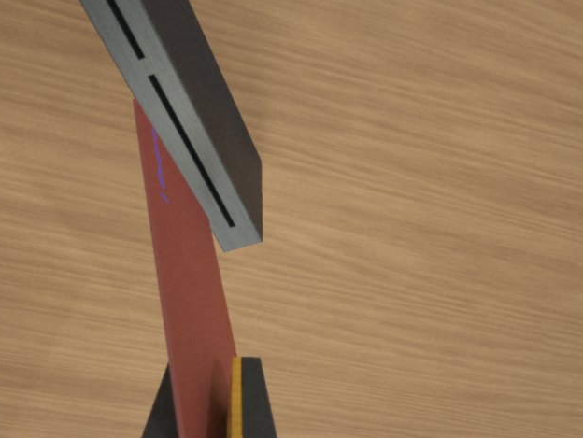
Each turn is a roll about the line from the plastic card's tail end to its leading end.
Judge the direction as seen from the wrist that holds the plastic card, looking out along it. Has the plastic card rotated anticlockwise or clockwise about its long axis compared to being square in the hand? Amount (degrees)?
19 deg anticlockwise
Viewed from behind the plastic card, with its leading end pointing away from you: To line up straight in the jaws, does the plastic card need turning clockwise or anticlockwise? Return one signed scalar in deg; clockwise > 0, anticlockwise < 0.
19
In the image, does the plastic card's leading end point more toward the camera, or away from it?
away
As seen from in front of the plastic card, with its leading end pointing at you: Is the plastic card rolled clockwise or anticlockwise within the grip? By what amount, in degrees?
19 deg clockwise
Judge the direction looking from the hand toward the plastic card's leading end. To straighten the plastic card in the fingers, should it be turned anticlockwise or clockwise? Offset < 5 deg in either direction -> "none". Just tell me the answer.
clockwise
